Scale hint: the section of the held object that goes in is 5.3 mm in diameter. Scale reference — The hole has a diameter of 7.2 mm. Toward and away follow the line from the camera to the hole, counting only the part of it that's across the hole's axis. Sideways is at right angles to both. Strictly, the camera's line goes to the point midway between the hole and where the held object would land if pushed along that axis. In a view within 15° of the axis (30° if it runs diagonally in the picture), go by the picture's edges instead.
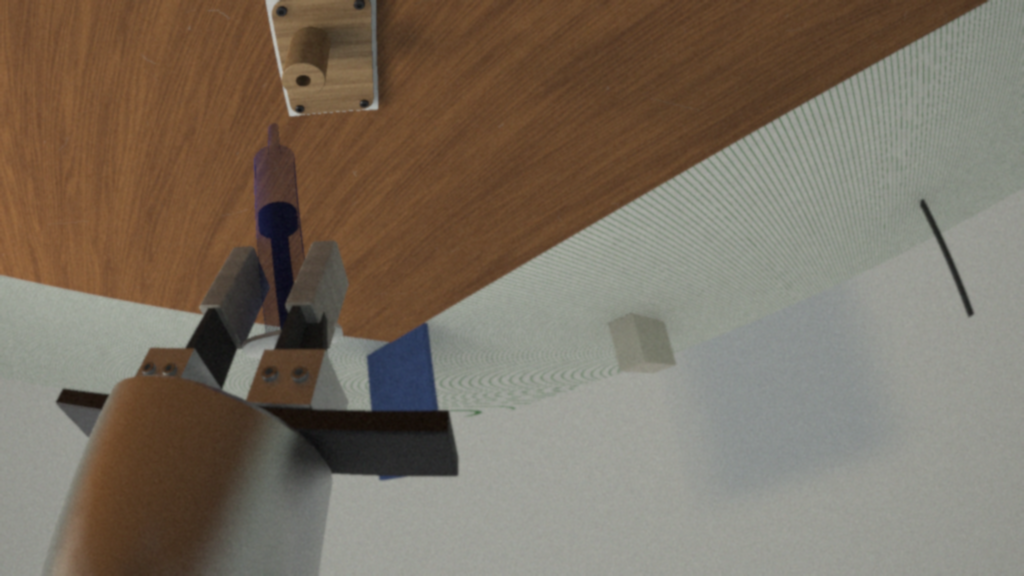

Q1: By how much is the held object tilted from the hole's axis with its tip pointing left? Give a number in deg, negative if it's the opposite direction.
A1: +8
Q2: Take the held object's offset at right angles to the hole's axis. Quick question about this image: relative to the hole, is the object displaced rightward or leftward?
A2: It's displaced leftward.
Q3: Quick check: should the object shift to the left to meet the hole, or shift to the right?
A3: It should shift to the right.
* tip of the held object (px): [273, 126]
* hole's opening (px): [303, 80]
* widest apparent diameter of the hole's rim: 15 px
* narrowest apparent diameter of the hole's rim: 12 px
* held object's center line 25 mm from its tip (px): [274, 170]
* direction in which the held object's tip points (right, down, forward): [-0.31, -0.88, 0.36]
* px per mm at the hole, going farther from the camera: 1.7
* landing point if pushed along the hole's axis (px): [281, 85]
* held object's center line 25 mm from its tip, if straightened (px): [266, 172]
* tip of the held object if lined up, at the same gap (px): [296, 122]
